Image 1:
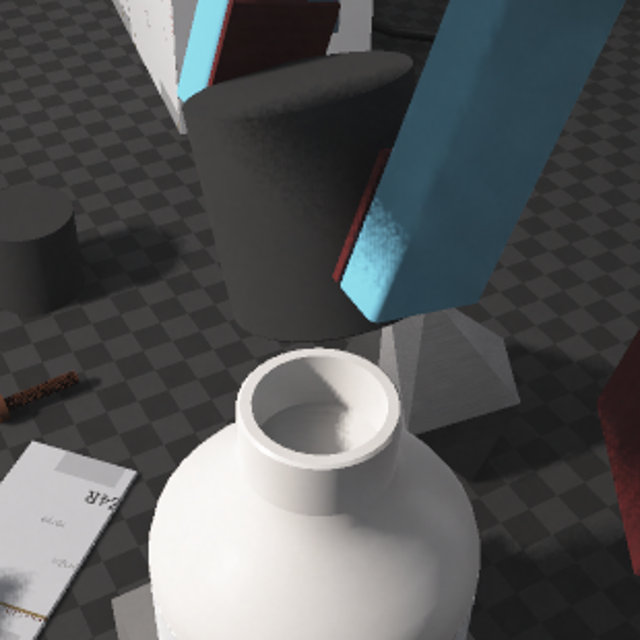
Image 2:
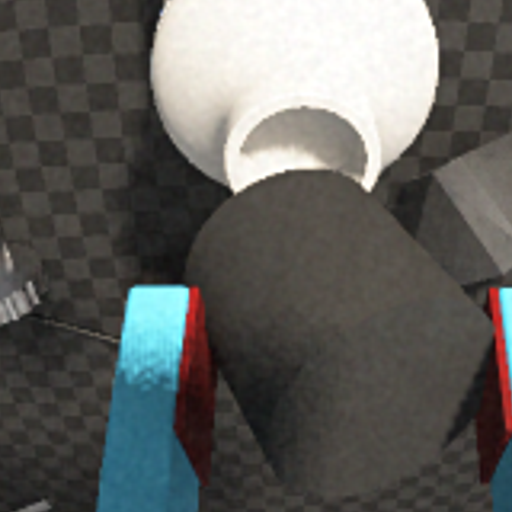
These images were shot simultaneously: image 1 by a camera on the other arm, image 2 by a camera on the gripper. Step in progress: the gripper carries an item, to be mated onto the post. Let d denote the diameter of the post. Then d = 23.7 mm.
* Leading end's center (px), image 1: [339, 292]
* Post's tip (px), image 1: [319, 403]
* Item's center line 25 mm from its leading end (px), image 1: [300, 98]
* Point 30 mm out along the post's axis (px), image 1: [325, 233]
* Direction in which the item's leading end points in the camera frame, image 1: [0.19, 0.90, 0.40]
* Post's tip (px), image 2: [302, 163]
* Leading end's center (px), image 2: [287, 263]
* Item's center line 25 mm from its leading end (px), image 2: [381, 394]
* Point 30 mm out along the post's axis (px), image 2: [316, 298]
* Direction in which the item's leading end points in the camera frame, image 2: [-0.50, -0.56, 0.66]
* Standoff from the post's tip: 22.7 mm
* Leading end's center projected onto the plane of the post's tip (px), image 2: [281, 166]
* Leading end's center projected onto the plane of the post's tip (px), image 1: [333, 416]

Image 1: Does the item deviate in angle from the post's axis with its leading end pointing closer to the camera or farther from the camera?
Closer

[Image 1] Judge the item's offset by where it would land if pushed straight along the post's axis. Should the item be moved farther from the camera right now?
Yes

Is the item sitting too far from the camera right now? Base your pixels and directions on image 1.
No

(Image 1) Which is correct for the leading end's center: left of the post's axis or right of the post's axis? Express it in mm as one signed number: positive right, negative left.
2.0

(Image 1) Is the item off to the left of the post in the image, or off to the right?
It's off to the right.

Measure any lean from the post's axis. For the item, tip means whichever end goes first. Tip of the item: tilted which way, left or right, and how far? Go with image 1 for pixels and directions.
13° to the right

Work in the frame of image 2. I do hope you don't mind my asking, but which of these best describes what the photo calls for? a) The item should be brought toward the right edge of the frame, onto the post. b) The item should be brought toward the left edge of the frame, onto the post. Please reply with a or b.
a
